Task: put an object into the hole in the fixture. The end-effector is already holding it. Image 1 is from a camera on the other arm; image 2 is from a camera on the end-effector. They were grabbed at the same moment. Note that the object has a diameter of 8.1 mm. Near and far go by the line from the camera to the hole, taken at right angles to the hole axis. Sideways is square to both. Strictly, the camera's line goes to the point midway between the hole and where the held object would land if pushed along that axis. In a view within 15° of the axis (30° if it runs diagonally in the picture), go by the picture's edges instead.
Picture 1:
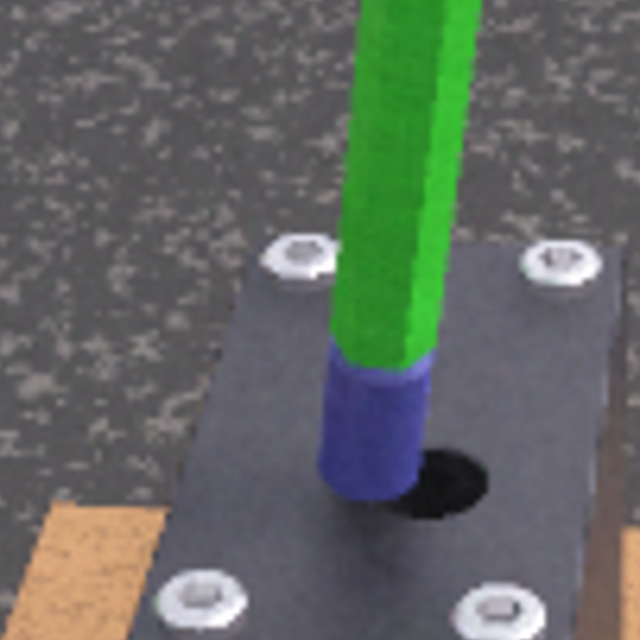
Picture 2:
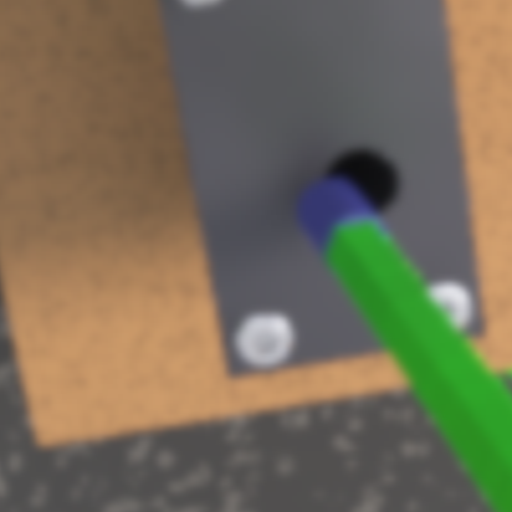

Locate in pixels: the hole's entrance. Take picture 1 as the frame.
(429, 482)
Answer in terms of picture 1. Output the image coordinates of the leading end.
(366, 476)
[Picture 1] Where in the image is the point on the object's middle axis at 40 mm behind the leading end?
(416, 40)
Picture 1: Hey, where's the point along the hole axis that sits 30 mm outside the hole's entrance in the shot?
(414, 151)
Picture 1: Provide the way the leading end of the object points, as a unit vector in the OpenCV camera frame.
[-0.04, 0.68, 0.73]
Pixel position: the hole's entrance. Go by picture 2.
(361, 184)
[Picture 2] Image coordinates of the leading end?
(326, 206)
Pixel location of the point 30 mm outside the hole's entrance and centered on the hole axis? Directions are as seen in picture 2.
(398, 275)
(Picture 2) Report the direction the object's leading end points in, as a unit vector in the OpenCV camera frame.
[-0.14, -0.36, 0.92]
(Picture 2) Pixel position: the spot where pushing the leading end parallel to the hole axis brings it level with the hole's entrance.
(325, 202)
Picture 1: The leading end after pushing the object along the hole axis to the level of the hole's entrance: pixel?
(367, 491)
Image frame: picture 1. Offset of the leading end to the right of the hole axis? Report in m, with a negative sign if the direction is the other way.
-0.005
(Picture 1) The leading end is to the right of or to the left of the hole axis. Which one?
Left
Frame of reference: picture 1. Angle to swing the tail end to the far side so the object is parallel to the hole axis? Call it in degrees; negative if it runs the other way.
5
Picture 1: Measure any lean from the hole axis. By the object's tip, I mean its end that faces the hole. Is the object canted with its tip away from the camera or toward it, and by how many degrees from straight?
Tip away from the camera, 5°
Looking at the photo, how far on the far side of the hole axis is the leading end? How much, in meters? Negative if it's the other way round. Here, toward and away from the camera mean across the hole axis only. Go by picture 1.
-0.001
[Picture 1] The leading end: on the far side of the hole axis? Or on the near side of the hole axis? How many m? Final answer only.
Near side, 0.001 m
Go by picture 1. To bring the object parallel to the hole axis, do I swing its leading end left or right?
Right
